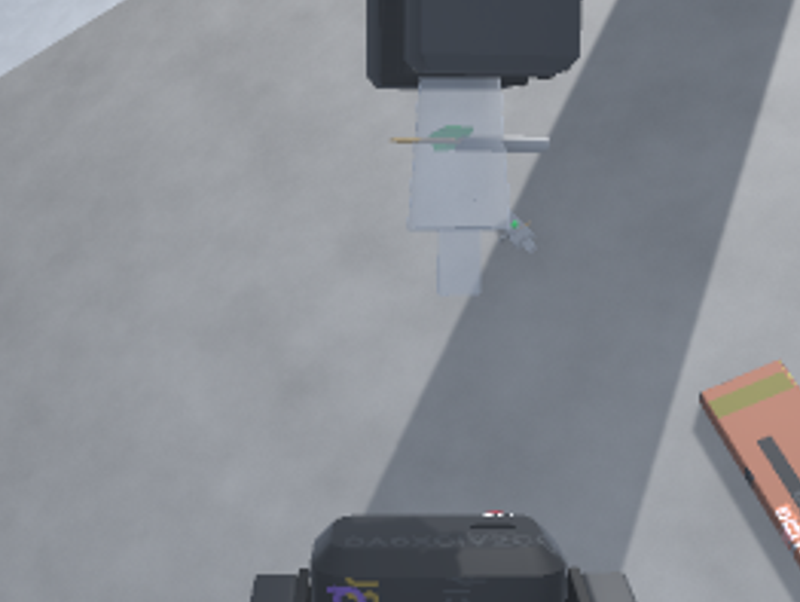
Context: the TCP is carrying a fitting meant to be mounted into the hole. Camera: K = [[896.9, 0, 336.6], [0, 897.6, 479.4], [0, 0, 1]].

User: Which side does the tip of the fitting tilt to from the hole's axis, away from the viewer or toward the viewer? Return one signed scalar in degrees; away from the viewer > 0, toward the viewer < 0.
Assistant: -3
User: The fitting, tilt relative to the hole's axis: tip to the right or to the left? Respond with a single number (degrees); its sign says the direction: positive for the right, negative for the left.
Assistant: 0
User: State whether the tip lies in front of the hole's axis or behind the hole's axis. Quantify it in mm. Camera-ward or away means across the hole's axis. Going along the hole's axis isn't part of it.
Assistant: 0.4 mm behind
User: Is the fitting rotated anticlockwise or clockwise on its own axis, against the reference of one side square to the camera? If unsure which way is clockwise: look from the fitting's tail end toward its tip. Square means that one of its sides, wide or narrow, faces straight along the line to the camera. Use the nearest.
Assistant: anticlockwise
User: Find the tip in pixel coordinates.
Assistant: [459, 295]
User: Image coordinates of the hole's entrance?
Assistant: [492, 526]
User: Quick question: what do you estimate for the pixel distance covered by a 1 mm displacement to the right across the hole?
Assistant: 8.7
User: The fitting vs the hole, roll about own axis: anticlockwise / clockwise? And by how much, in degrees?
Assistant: Unclear from this view: probably between 12° anticlockwise and 44° anticlockwise. I'd look again from closer, or from another side.
